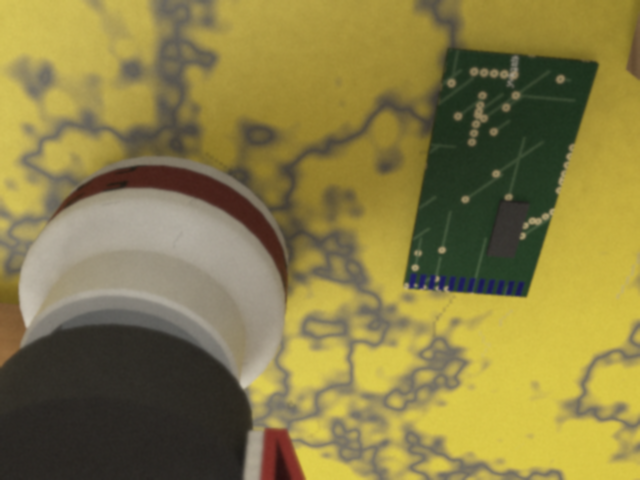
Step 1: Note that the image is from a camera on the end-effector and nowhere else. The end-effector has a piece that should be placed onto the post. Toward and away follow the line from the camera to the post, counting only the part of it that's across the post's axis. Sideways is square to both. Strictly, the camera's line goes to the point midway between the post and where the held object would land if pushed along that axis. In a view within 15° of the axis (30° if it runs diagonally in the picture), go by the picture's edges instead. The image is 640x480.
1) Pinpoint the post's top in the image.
(129, 380)
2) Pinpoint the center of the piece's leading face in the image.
(122, 425)
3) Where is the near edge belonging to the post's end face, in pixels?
(156, 302)
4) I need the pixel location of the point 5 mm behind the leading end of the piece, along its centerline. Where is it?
(116, 451)
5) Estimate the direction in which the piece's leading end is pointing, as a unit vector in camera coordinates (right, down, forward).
[-0.07, -0.51, 0.86]
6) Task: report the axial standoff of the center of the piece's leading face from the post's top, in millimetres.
7 mm
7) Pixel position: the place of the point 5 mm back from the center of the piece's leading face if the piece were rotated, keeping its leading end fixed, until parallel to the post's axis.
(113, 451)
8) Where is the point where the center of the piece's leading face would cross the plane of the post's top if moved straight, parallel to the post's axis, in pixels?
(133, 394)
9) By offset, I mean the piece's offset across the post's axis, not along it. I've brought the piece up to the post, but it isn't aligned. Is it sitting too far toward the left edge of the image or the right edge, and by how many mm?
The right edge, 1 mm
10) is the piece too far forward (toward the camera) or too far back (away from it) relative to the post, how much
too far back, 3 mm
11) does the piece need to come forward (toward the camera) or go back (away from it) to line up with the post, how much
forward, 3 mm
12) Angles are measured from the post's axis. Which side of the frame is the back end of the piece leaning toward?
Right
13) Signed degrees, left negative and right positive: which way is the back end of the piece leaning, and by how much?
+3.9°
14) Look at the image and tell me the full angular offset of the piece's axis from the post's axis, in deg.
4.2°
